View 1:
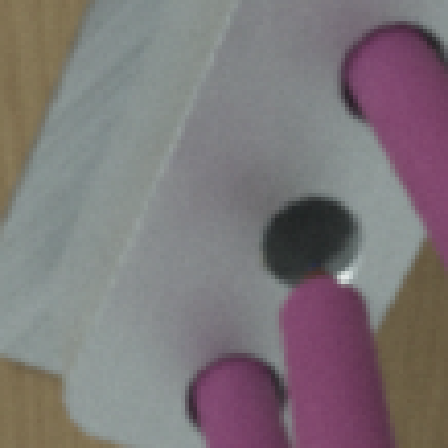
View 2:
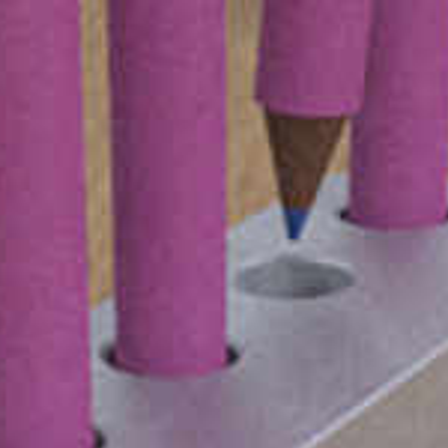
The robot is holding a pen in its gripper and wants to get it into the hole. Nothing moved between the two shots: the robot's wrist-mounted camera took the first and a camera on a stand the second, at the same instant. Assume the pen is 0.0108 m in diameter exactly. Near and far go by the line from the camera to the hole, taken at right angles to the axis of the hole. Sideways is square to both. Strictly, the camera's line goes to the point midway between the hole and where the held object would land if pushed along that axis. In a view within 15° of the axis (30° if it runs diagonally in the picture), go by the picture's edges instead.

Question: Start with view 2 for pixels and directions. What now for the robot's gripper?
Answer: Swing the pen's tail end 5° left, pivoting on its leading end. Shift the pen 1.5 mm to the near side. Then push it straight in.
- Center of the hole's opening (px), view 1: (311, 245)
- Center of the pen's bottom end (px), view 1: (315, 267)
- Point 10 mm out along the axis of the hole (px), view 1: (324, 277)
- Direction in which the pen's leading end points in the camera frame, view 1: [0.08, -0.53, 0.84]
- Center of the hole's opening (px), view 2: (291, 276)
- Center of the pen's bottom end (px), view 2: (293, 239)
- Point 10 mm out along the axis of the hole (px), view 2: (292, 181)
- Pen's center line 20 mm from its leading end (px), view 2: (312, 44)
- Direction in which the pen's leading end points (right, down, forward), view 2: [-0.04, 0.88, 0.48]
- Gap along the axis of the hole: 3.4 mm
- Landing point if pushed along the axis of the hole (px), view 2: (292, 271)
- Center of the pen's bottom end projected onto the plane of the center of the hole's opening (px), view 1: (311, 256)
